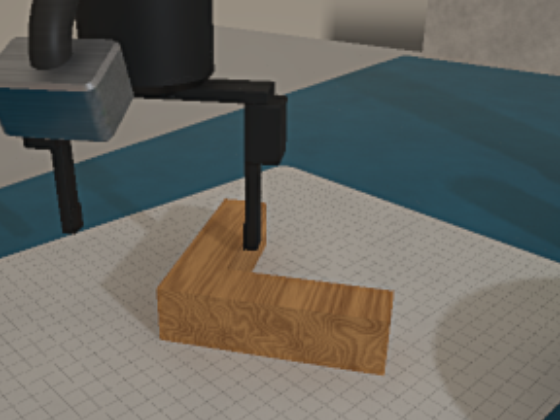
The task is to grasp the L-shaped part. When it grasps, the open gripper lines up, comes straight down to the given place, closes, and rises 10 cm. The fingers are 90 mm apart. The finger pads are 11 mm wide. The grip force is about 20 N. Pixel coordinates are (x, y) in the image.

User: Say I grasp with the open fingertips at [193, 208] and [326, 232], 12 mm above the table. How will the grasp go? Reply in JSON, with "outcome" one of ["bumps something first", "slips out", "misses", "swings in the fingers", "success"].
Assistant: {"outcome": "misses"}
